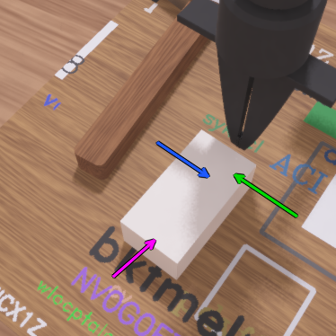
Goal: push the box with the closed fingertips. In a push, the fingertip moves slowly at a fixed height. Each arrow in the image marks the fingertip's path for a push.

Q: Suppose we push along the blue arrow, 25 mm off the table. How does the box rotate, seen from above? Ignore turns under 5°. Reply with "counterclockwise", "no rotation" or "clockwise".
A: clockwise
